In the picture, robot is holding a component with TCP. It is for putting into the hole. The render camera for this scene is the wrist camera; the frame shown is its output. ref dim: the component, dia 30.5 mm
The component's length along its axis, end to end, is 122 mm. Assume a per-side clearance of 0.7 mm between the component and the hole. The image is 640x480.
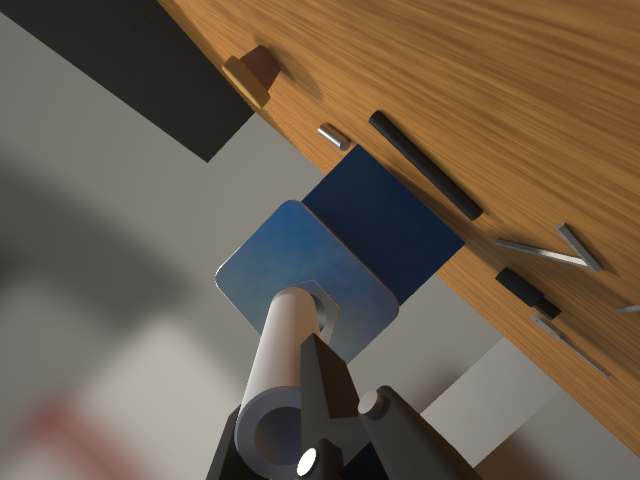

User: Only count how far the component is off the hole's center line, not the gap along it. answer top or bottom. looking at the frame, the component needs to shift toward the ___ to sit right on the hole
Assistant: bottom

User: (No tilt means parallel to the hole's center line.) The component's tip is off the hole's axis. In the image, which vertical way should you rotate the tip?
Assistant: Down

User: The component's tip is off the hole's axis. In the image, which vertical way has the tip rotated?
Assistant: Up

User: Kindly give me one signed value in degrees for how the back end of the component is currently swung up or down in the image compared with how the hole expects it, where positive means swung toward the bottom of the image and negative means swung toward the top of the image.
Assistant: +8.9°

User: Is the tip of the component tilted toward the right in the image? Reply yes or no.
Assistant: no

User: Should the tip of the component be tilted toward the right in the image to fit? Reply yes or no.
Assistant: yes

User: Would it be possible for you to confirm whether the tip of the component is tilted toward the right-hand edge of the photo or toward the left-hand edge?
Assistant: It is tilted toward the left-hand edge.

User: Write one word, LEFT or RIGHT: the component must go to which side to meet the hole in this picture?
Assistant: RIGHT

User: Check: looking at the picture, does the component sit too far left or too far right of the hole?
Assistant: Too far left

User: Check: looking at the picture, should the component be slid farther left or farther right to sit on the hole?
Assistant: Farther right
